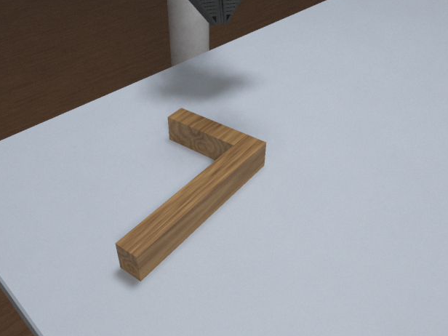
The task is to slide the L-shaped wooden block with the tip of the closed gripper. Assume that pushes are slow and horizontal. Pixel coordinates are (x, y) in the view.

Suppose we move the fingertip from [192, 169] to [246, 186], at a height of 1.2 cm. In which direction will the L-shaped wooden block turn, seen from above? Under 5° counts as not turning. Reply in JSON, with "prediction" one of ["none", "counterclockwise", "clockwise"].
{"prediction": "clockwise"}
